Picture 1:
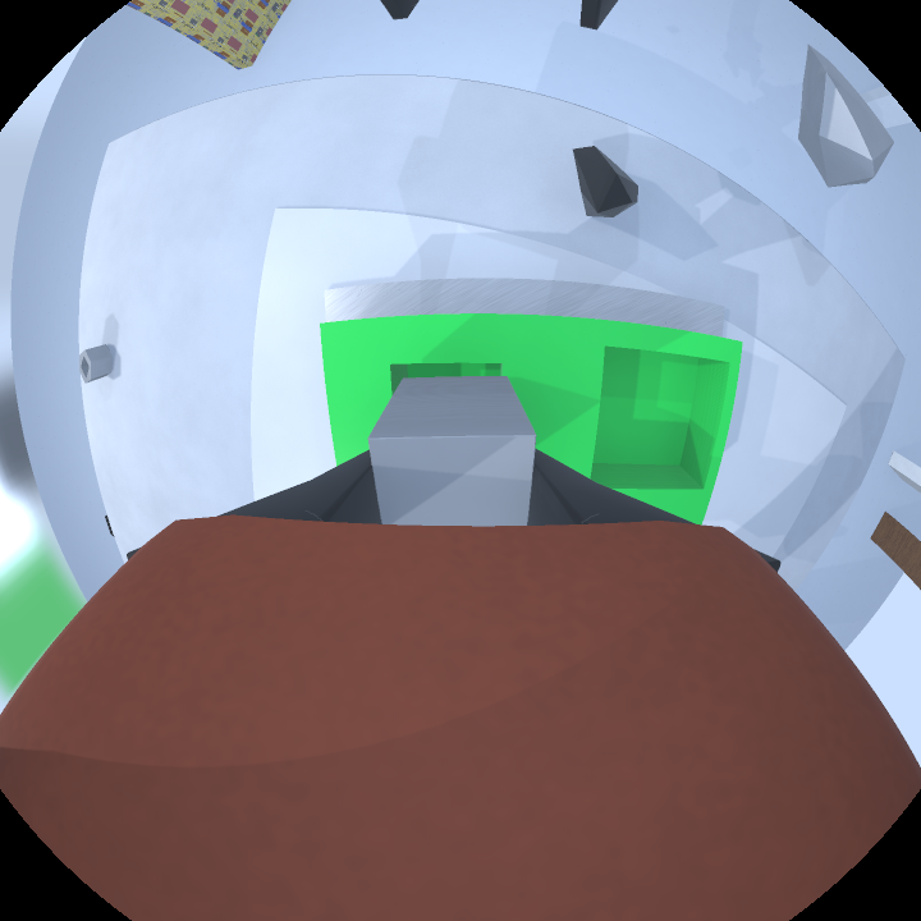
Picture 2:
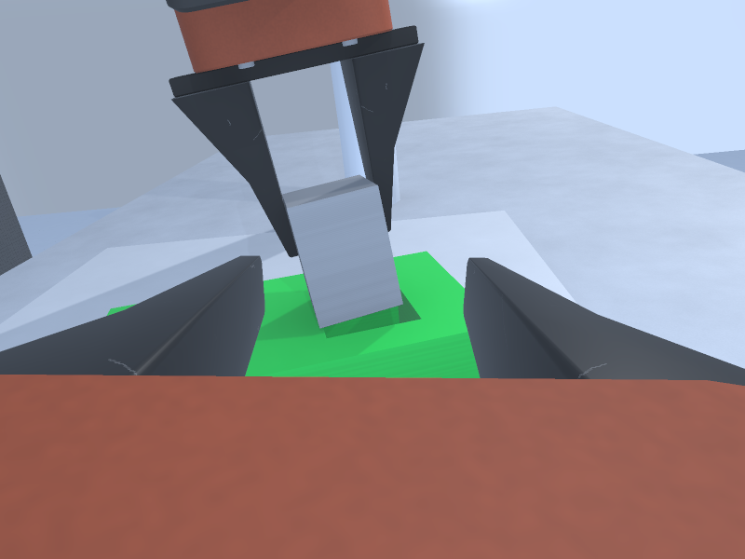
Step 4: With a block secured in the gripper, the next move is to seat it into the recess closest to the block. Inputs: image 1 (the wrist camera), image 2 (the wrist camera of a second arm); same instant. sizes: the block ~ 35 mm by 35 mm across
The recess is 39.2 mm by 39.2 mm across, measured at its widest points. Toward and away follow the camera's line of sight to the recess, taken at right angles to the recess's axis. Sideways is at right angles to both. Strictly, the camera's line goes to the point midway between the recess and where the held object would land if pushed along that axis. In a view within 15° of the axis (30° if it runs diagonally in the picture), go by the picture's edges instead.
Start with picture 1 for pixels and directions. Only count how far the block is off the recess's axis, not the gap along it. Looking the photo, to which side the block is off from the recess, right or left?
Right

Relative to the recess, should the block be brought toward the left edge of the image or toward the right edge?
It should be brought toward the left edge.

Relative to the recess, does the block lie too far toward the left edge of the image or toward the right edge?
It lies too far toward the right edge.

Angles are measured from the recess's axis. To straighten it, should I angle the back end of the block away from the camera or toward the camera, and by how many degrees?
Toward the camera, 2 degrees

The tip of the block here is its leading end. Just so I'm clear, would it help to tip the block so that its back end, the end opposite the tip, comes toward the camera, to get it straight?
Yes

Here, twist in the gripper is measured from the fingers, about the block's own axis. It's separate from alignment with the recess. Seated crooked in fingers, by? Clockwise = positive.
-2°

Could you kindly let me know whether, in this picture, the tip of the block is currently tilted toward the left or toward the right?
The tip is tilted toward the left.
